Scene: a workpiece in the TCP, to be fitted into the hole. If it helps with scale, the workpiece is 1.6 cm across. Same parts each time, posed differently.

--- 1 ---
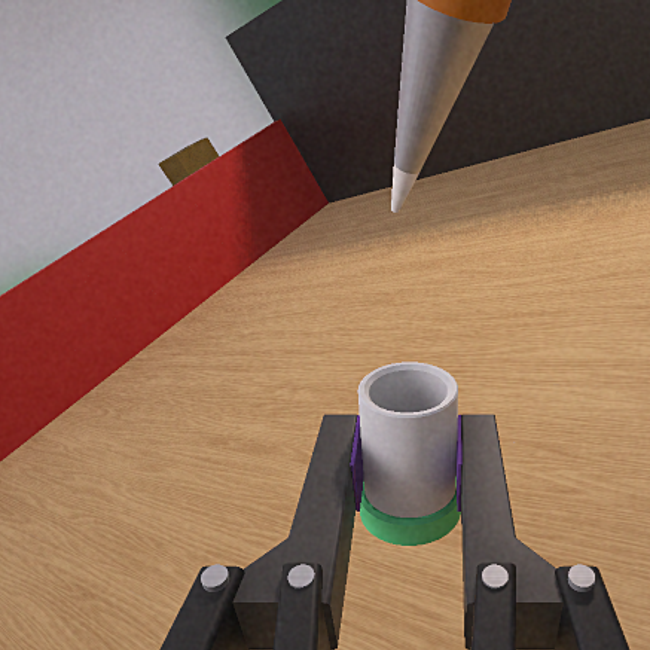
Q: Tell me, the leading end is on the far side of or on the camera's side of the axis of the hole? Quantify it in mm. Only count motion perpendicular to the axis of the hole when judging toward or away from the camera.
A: camera's side, 2 mm

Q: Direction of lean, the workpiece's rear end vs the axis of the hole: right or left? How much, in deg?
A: right, 15°
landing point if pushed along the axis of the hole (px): (400, 393)
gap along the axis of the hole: 40 mm

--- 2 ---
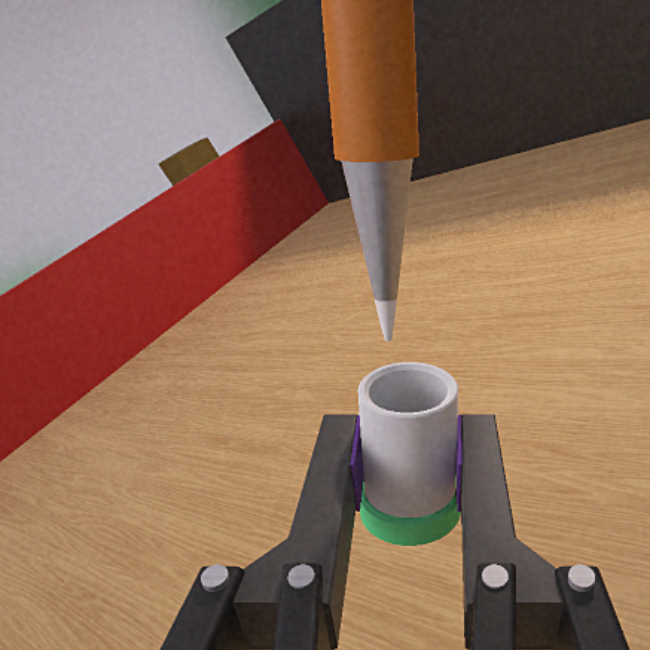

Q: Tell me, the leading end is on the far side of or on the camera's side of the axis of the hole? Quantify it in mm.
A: far side, 3 mm

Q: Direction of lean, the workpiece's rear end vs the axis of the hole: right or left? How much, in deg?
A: left, 1°
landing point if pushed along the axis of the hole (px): (389, 380)
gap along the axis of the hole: 10 mm

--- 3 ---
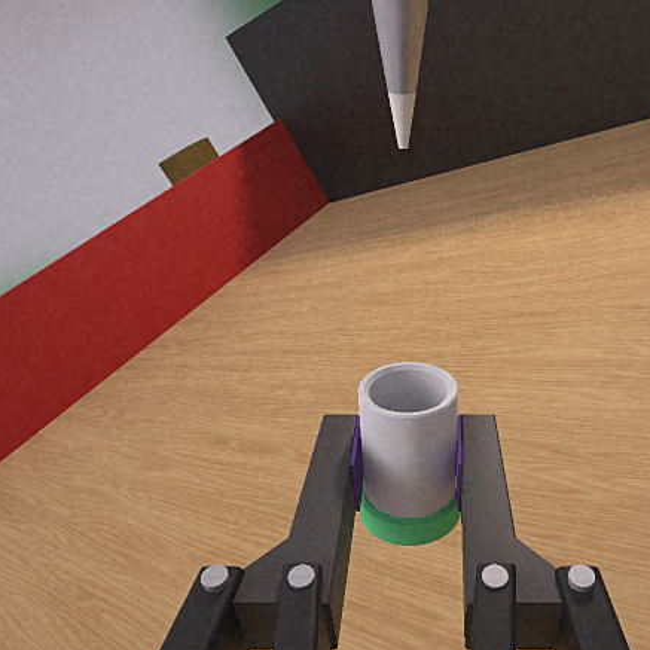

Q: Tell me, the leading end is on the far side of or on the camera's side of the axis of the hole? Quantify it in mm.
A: 0 mm

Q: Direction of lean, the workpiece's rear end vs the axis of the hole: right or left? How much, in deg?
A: 0°
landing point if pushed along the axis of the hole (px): (408, 387)
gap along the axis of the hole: 51 mm

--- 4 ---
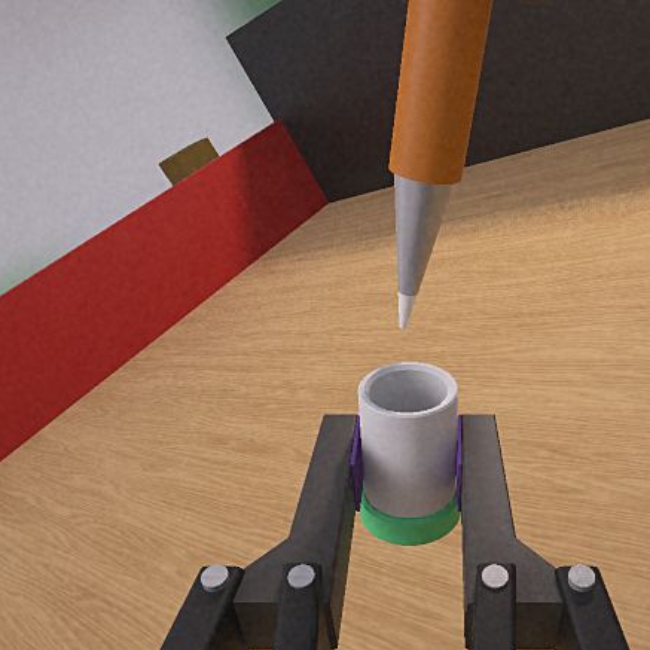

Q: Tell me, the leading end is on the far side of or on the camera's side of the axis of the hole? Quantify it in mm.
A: far side, 23 mm

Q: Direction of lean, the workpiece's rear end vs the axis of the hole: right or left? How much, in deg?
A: right, 9°
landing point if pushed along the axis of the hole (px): (403, 336)
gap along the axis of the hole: 3 mm

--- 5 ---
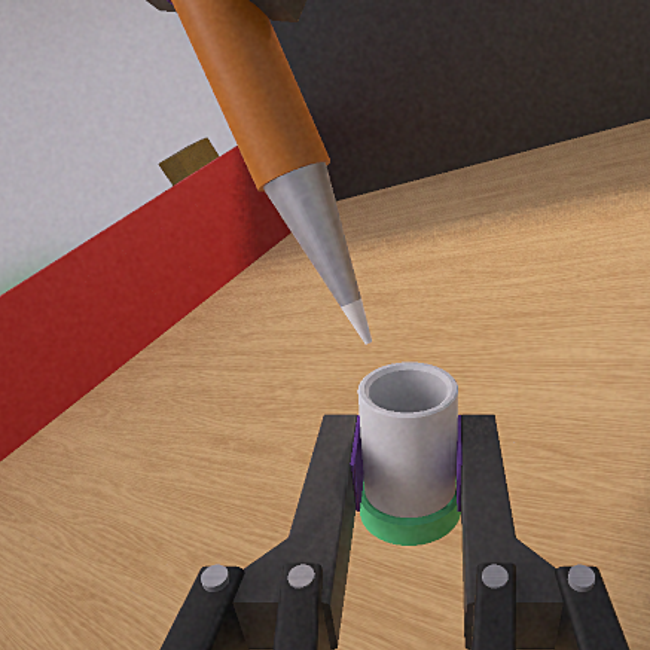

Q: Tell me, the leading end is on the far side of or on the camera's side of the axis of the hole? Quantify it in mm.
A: far side, 5 mm

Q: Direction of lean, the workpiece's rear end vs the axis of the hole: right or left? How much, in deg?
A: left, 21°
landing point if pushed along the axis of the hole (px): (370, 377)
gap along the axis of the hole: 9 mm

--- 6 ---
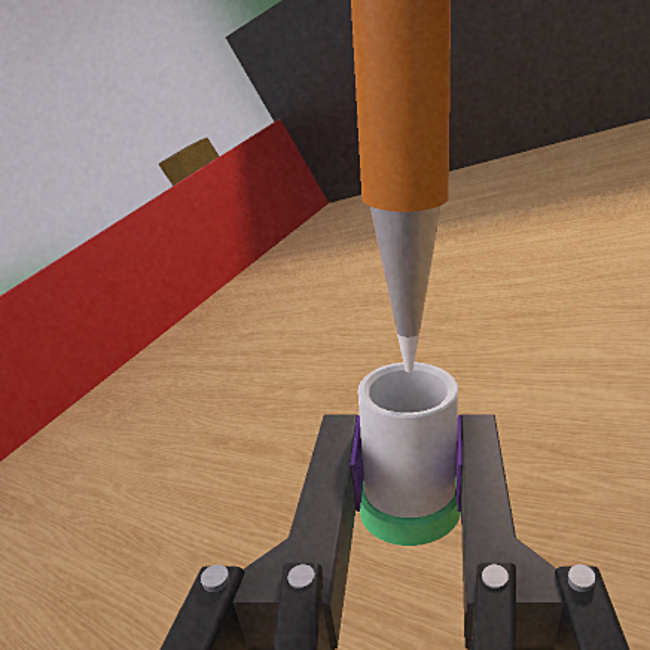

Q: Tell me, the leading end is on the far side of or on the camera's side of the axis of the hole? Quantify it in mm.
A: 0 mm

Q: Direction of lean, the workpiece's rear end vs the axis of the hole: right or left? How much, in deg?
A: 0°
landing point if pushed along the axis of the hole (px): (409, 387)
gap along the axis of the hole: 4 mm

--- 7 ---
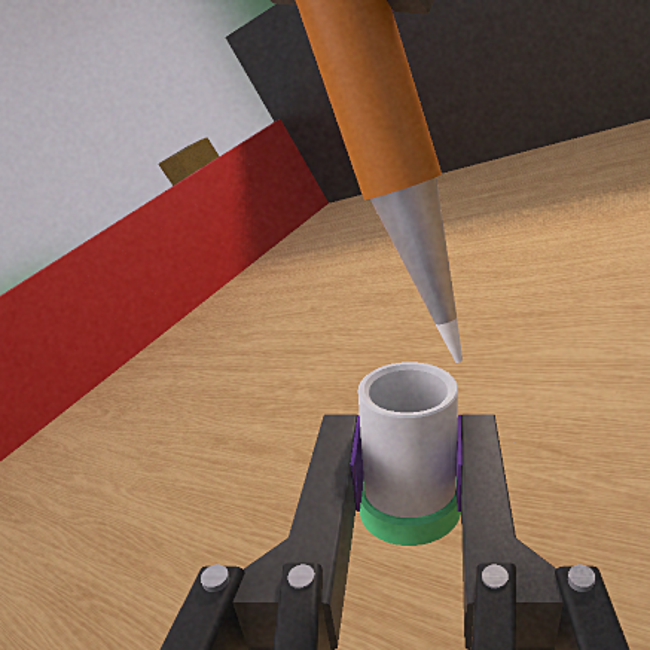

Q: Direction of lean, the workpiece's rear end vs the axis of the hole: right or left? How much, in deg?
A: left, 18°
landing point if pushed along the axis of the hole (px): (458, 387)
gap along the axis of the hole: 7 mm

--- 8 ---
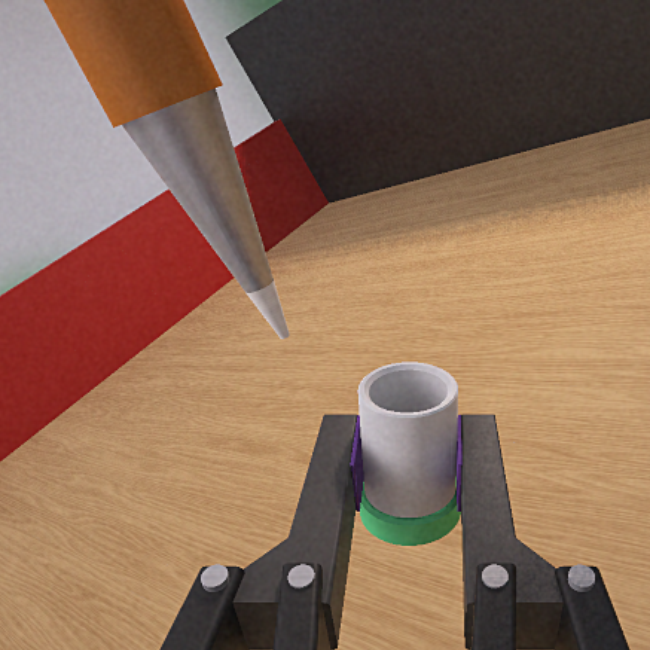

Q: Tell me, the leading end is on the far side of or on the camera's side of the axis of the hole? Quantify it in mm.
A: camera's side, 23 mm

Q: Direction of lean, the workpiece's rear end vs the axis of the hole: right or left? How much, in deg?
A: left, 19°
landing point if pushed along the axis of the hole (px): (301, 463)
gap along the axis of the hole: 27 mm
